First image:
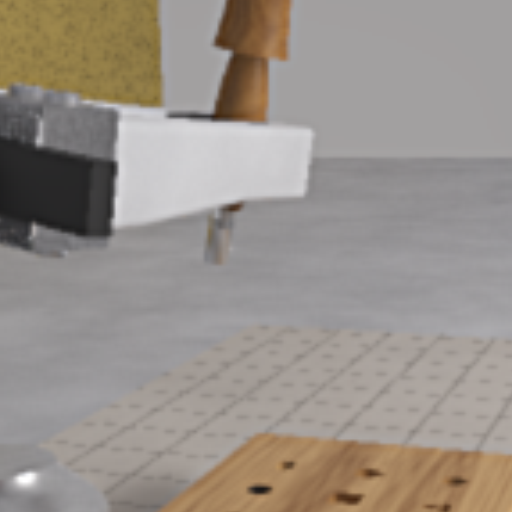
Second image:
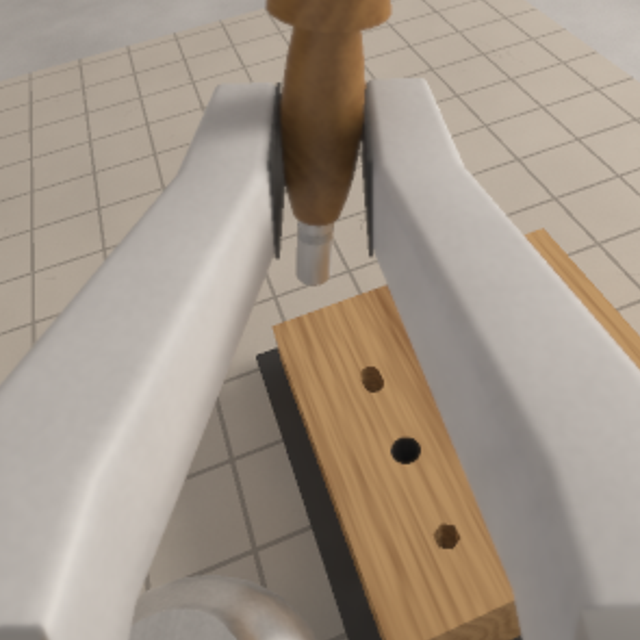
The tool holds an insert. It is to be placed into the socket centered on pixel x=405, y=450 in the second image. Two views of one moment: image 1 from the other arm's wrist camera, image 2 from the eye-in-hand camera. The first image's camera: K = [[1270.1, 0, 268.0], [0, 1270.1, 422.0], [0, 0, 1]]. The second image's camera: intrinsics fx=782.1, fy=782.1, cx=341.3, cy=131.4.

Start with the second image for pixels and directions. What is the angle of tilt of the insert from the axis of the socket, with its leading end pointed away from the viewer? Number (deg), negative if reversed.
-2
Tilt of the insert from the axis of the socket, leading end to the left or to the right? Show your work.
Leading end at [312, 274]
30 mm back along its center line: [322, 110]
If it were straight, that would be at [277, 118]
The difference has a component of 45.2 px to the right
At about 7.28 px/mm, that's 45.2 / 7.28 = 6.2 mm
Its back end leans asin(6.2 / 30) = 12° that way, so its leading end points to the left
Final answer: Left
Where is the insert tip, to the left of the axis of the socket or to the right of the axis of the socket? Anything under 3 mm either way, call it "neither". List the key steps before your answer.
Leading end at [312, 274], socket at [405, 450]
Gap along the axis ≈ 51.6 mm
Pushed straight in, it lands at [354, 461]
Its miss has a component of 52.1 px to the left
Scale that way ≈ 5.11 px/mm
Offset = 52.1 / 5.11 = 10.2 mm
Final answer: Left
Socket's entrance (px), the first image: [259, 489]
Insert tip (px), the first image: [215, 262]
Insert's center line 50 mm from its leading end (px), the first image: [254, 29]
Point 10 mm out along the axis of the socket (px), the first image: [258, 447]
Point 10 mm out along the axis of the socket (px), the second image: [400, 419]
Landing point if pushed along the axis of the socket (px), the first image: [221, 482]
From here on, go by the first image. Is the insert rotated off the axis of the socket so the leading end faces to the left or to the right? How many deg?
Left, 11°
